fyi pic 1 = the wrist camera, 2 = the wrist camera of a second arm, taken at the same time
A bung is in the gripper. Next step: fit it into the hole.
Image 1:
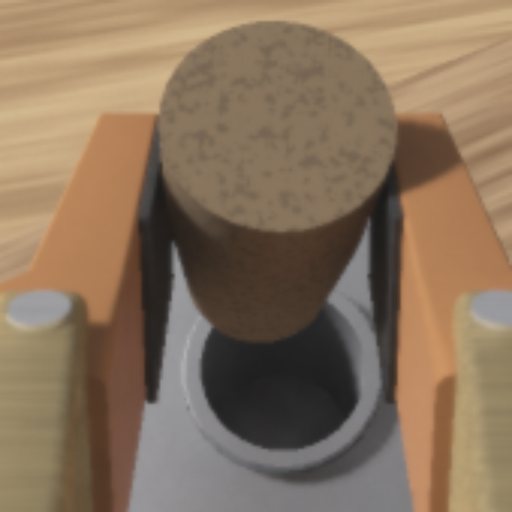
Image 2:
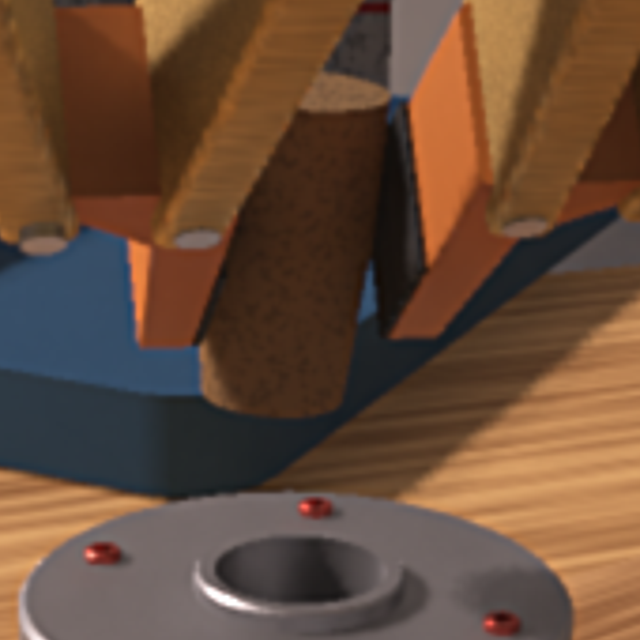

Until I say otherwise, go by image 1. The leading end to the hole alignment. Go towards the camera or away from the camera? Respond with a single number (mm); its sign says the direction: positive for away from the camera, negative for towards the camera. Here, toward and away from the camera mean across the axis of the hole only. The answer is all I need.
-4.2

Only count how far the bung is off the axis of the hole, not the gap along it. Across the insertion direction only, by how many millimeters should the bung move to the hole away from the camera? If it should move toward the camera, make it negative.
-4.2 mm

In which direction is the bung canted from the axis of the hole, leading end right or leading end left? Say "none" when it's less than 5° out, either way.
none

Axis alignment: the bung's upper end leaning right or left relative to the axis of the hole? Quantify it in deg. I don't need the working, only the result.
right, 3°

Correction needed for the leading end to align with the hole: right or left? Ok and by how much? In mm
right, 2.9 mm

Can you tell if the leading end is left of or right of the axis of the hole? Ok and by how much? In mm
left, 2.9 mm

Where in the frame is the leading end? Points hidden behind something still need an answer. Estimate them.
[258, 271]

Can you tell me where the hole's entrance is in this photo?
[282, 366]

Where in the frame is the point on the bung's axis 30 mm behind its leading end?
[274, 151]

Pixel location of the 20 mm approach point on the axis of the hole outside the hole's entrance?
[284, 310]

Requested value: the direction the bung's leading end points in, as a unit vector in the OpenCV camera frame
[-0.06, 0.54, 0.84]

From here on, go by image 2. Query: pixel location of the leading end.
[272, 394]

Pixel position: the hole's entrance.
[300, 569]

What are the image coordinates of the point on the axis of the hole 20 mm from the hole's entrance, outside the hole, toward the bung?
[303, 412]

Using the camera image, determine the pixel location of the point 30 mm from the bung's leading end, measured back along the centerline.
[290, 141]

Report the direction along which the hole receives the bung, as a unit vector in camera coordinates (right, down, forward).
[-0.03, 0.89, 0.45]

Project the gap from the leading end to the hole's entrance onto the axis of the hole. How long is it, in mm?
21.0 mm

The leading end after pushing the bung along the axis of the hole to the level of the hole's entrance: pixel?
[270, 556]

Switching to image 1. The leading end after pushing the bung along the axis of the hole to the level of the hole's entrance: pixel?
[260, 334]

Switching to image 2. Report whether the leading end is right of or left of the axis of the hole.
left
